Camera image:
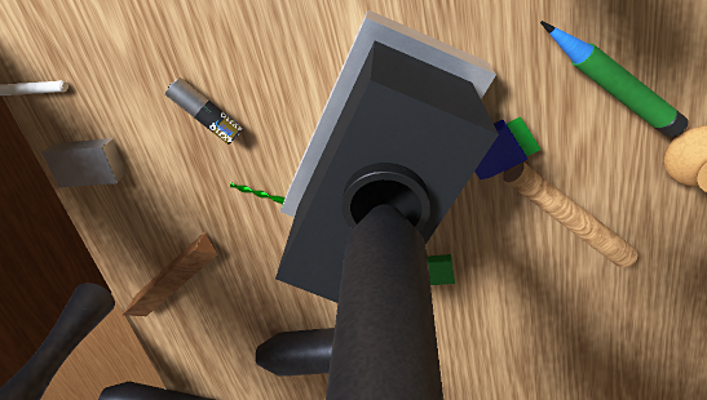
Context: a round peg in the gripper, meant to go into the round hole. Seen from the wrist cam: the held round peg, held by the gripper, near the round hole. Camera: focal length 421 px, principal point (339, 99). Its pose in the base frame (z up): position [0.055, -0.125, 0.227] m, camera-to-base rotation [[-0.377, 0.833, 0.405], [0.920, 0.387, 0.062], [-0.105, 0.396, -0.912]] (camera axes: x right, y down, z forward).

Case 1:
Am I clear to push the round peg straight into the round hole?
Yes. It's lined up and straight, so push it straight in.
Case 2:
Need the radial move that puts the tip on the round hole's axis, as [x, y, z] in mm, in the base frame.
[0.1, 0.0, 0.0]
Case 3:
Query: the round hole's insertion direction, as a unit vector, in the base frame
[0.00, 0.00, -1.00]
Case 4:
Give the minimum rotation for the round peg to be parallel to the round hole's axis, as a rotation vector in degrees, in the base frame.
[0, 0, 0]
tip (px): (385, 218)
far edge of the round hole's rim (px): (385, 237)
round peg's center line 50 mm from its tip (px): (384, 323)
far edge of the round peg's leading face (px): (385, 231)
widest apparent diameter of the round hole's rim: 72 px
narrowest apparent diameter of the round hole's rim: 58 px
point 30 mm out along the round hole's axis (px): (385, 261)
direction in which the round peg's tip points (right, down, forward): [0.10, -0.40, 0.91]
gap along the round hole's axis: 5.8 mm
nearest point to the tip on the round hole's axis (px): (385, 218)
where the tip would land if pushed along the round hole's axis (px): (385, 209)
